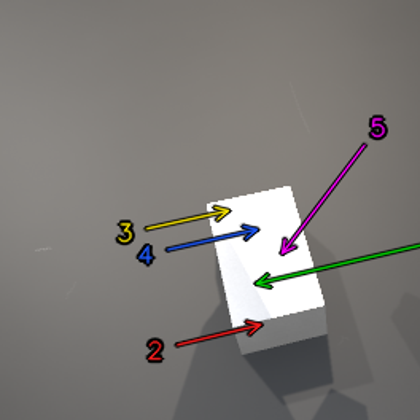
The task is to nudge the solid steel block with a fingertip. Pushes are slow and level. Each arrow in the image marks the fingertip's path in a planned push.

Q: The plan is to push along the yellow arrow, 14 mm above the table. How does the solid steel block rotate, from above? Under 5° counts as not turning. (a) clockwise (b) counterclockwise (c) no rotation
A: a
